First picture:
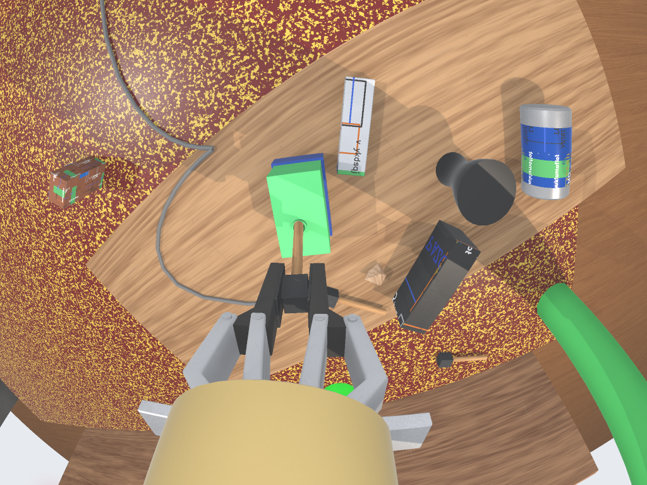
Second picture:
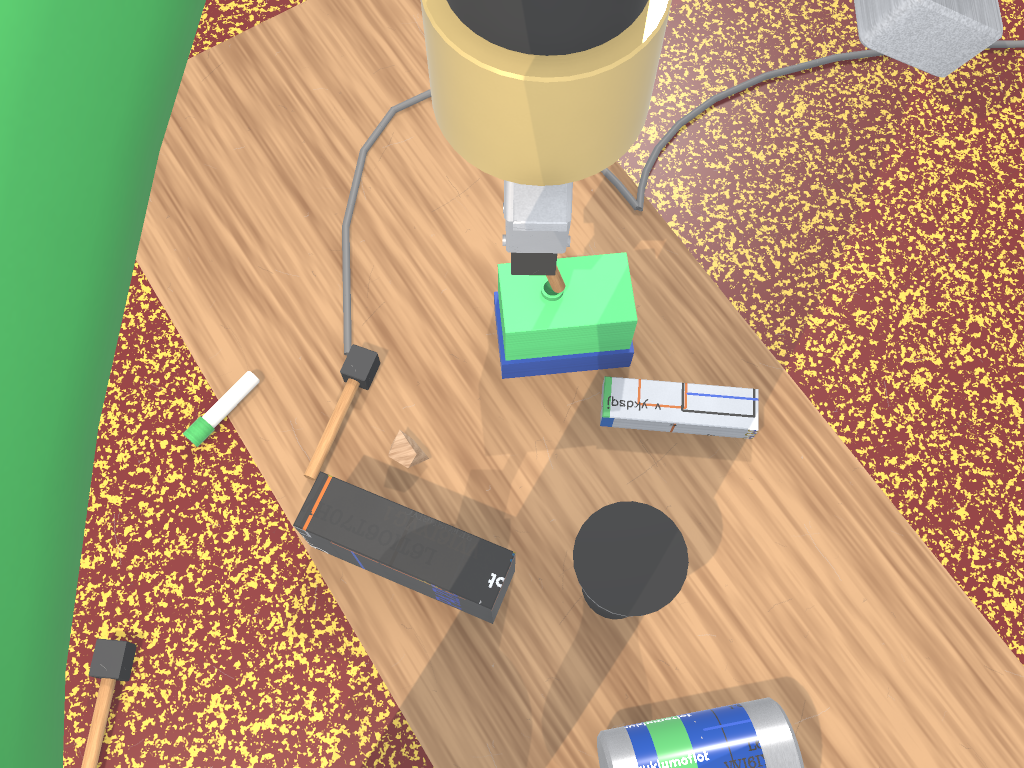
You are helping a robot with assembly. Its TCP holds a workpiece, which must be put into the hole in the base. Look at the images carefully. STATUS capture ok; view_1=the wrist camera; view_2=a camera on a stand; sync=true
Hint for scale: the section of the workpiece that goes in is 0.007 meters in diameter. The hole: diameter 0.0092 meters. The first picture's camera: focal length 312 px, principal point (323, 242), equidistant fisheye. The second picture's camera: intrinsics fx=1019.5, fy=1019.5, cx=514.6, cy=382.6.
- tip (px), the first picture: (298, 224)
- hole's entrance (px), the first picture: (299, 228)
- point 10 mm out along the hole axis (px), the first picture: (298, 233)
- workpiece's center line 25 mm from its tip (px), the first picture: (297, 246)
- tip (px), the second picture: (558, 286)
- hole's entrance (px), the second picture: (552, 287)
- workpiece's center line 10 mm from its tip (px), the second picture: (554, 278)
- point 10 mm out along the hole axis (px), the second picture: (553, 278)
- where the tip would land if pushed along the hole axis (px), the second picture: (558, 287)
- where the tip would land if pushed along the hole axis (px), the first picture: (298, 224)
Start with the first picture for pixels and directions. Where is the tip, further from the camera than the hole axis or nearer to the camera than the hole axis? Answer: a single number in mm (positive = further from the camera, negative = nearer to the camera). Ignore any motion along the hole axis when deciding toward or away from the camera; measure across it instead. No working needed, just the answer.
-3.0
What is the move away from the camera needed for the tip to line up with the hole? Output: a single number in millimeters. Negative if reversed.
+3.0
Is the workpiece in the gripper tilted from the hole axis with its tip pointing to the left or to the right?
left
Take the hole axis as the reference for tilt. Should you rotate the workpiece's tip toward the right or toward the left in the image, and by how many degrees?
Toward the right, 5°
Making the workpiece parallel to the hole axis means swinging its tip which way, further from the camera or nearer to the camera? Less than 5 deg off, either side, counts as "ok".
further
